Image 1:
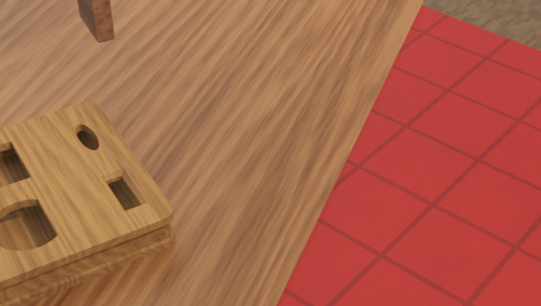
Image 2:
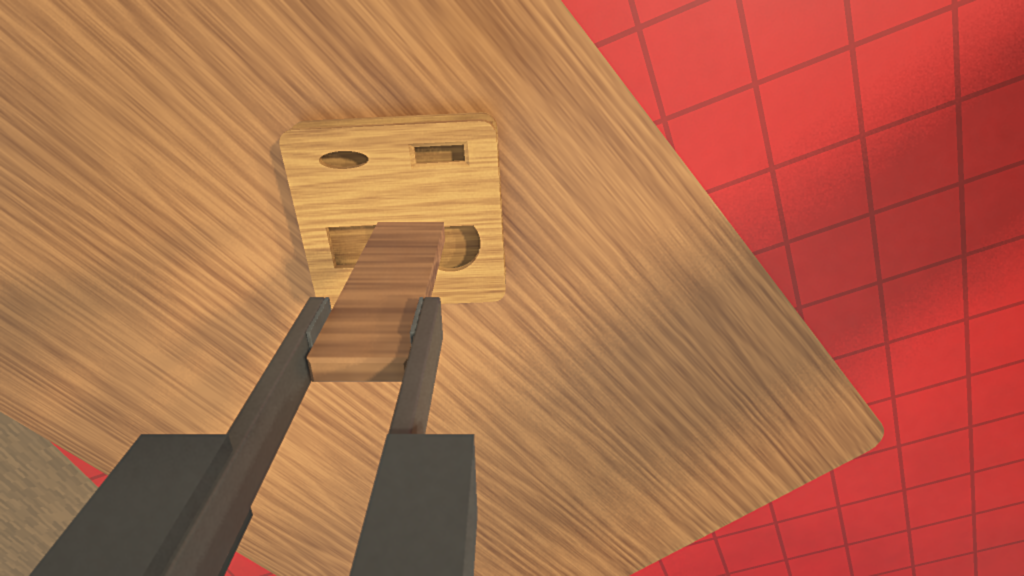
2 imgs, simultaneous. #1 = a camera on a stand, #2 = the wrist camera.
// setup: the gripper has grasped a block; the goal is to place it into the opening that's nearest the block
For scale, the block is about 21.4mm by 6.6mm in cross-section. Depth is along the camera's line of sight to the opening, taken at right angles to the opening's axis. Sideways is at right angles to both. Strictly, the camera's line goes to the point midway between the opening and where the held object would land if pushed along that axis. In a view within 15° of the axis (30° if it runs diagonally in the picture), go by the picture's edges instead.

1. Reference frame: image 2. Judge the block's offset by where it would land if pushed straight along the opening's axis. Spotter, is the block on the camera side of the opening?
No
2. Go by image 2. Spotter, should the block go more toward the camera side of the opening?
Yes
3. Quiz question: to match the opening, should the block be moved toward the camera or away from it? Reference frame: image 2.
Toward it
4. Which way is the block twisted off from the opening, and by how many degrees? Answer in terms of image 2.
Clockwise, 2.7°
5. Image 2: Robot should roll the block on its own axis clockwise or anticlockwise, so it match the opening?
anticlockwise
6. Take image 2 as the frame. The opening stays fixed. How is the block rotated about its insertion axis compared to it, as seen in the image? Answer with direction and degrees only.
clockwise 2.7 degrees
